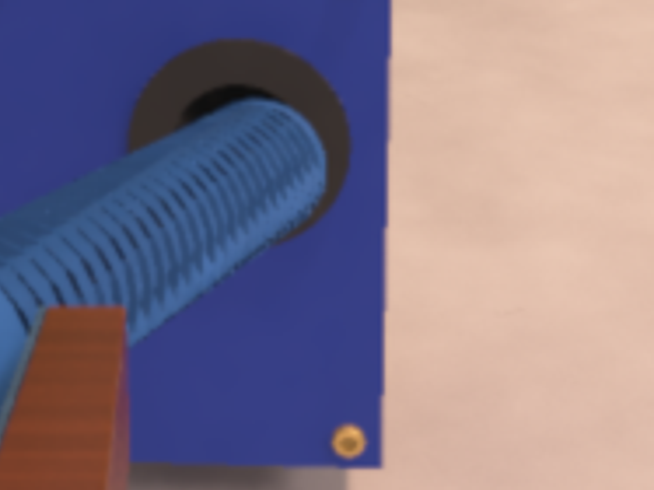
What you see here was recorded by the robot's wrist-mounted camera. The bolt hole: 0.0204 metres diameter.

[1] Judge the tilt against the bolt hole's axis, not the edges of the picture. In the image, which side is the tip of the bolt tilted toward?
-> Right
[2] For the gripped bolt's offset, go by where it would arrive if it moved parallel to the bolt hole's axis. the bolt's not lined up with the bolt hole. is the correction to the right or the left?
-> to the left
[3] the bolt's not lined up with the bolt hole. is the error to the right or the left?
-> to the right
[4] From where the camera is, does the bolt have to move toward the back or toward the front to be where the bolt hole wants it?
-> back
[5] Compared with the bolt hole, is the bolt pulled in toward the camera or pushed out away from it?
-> Pulled in
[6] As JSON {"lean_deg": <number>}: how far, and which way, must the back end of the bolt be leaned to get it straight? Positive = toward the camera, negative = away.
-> {"lean_deg": -4.2}
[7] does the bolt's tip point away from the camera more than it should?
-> yes
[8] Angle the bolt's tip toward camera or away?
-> toward
